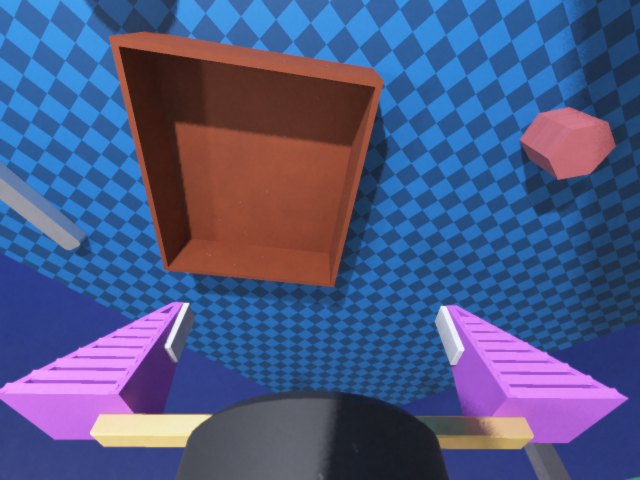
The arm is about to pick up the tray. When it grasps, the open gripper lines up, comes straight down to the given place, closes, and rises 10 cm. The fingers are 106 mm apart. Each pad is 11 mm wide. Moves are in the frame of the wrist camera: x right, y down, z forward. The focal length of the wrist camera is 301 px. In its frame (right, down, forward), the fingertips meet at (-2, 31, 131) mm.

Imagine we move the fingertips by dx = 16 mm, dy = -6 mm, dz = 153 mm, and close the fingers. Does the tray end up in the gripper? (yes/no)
no

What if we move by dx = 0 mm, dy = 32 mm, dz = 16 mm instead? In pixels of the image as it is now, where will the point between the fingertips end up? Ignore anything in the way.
(316, 369)

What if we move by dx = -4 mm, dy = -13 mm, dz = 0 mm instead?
(306, 281)

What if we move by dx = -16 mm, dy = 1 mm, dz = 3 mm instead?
(279, 311)

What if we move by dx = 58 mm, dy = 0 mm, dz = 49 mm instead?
(413, 292)
